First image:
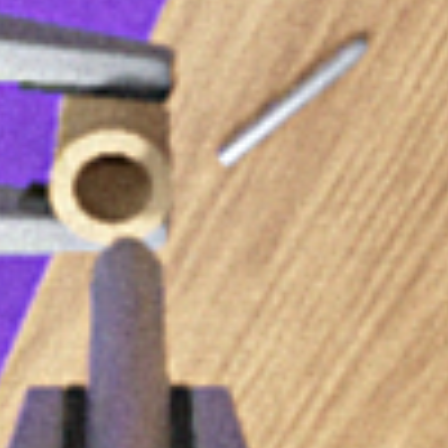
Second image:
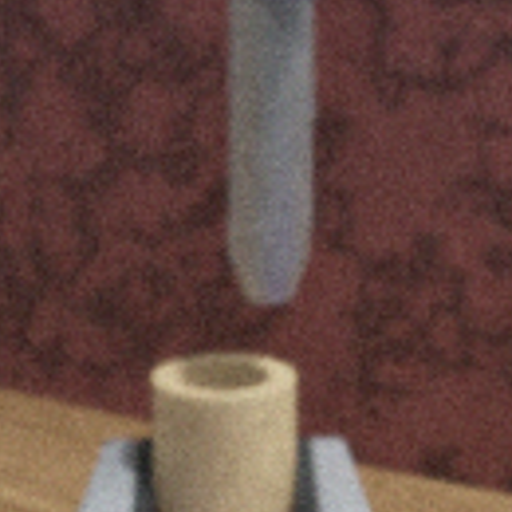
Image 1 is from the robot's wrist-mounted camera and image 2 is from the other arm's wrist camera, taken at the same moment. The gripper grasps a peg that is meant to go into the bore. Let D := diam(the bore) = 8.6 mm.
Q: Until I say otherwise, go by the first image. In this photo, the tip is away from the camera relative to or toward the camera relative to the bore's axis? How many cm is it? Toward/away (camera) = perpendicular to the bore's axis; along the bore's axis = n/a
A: away, 0.4 cm

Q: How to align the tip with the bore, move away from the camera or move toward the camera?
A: toward

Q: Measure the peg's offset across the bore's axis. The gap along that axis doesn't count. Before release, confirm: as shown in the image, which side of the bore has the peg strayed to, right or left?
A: Right

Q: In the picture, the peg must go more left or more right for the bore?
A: More left
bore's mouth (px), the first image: (112, 188)
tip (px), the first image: (127, 253)
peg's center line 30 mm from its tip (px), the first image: (128, 417)
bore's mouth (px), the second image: (224, 375)
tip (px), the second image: (268, 297)
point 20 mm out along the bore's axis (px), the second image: (224, 157)
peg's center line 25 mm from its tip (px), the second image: (272, 19)
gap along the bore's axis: 0.7 cm
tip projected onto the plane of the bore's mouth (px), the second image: (268, 370)
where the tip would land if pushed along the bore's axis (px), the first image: (127, 223)

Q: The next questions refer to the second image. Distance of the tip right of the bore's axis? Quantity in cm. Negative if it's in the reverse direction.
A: 0.4
